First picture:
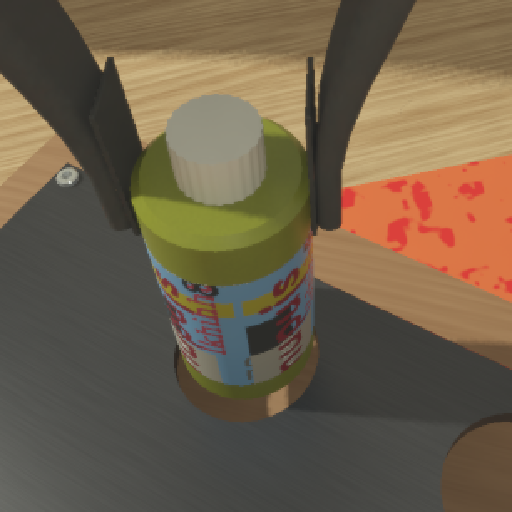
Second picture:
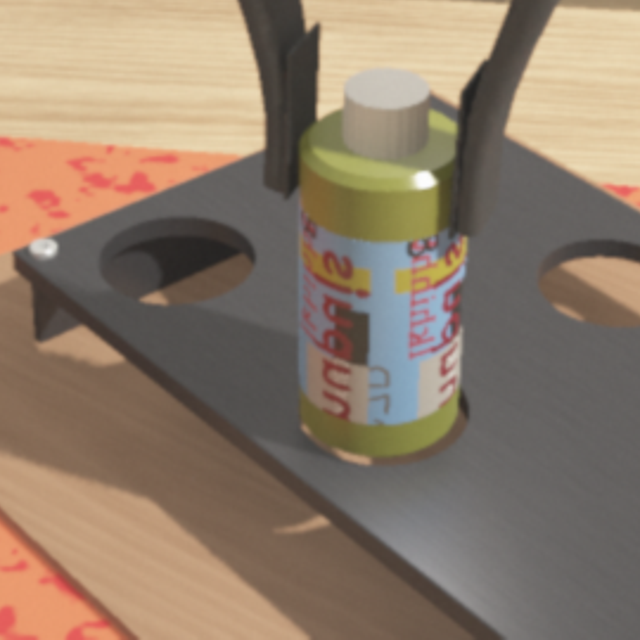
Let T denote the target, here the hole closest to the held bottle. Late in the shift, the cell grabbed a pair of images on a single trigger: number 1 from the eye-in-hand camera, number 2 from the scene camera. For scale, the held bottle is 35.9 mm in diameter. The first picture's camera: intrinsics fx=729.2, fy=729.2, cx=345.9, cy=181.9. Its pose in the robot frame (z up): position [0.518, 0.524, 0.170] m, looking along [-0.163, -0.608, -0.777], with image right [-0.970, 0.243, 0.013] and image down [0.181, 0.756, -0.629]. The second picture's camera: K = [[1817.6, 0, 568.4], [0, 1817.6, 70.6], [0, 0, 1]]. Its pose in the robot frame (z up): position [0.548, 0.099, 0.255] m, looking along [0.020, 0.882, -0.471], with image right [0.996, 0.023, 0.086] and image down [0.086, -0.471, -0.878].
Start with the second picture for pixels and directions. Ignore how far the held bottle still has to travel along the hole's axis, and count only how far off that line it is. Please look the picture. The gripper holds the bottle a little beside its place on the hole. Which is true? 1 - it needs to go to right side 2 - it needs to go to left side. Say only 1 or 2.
1
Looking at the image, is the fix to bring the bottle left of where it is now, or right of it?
The fix is to bring it right.
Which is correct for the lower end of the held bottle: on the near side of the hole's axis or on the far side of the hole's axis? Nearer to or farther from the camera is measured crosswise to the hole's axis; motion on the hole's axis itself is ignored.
Near side
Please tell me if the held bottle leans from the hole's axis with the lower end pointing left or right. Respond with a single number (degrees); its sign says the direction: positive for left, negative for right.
-1
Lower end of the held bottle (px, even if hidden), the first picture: [248, 339]
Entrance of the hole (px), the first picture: [246, 351]
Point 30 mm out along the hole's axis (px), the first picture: [235, 295]
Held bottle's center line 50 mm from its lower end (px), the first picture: [231, 234]
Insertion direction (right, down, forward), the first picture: [-0.01, 0.63, 0.78]
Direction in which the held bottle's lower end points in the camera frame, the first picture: [-0.03, 0.63, 0.78]
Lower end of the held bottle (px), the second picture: [378, 411]
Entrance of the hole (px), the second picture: [384, 408]
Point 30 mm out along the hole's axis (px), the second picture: [389, 302]
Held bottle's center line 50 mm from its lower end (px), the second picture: [383, 227]
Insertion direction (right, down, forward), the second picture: [-0.09, 0.88, 0.47]
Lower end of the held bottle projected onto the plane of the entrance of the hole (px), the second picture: [378, 416]
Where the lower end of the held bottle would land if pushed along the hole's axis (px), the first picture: [248, 341]
